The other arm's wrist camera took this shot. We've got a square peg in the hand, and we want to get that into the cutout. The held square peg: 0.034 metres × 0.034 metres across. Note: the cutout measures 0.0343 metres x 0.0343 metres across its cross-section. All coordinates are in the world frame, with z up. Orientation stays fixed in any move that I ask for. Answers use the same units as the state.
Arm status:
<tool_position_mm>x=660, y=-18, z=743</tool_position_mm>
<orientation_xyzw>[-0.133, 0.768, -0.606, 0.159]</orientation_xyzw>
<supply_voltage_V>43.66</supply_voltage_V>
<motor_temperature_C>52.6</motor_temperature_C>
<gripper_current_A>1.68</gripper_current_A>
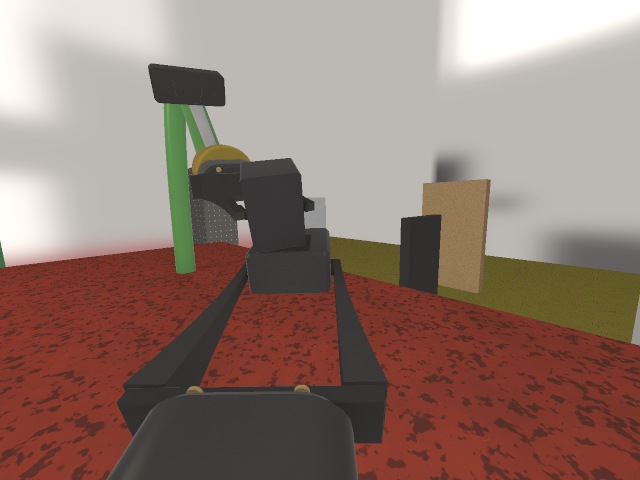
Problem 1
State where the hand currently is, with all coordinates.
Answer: x=660, y=-18, z=743
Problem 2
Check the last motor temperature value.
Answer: 52.6 C
